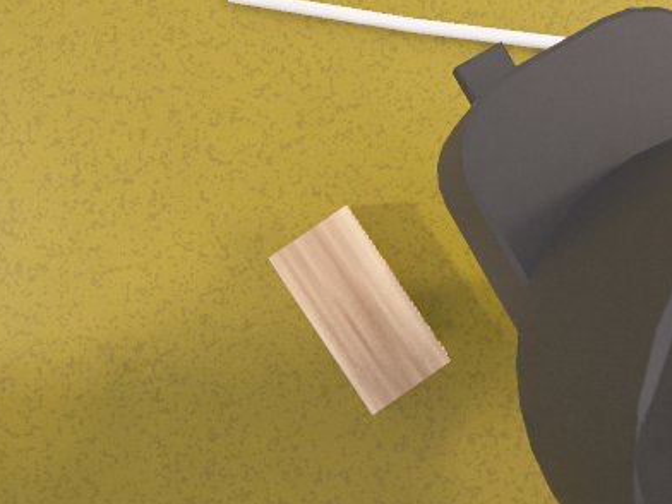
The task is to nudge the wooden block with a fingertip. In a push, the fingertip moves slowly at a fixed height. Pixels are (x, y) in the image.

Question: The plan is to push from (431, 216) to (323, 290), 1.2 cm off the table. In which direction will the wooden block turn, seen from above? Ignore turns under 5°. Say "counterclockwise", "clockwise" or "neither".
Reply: counterclockwise
